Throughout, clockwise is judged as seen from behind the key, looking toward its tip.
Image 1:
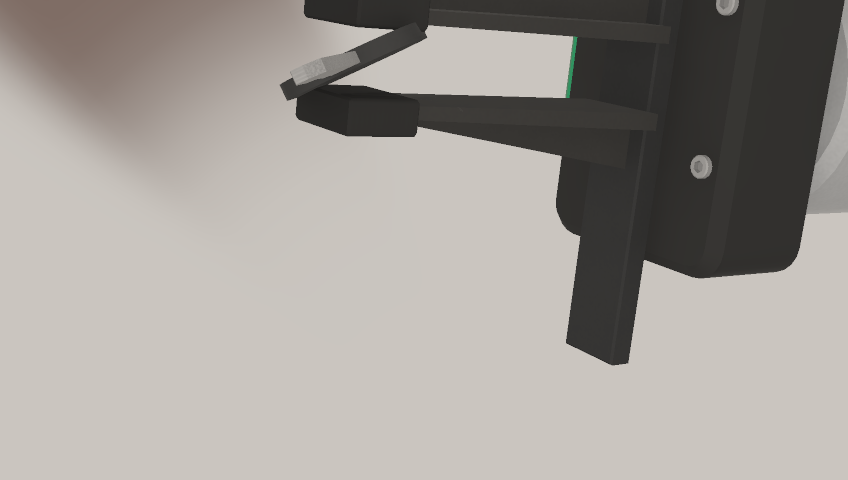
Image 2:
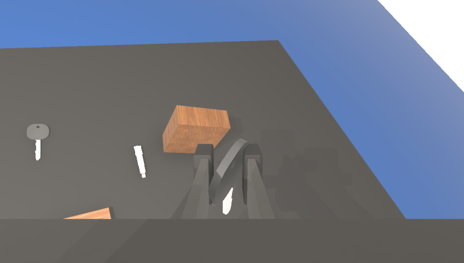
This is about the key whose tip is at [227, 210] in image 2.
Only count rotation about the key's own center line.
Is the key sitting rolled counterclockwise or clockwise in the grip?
Clockwise
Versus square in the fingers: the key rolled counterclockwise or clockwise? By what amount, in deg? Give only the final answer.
30.6° clockwise
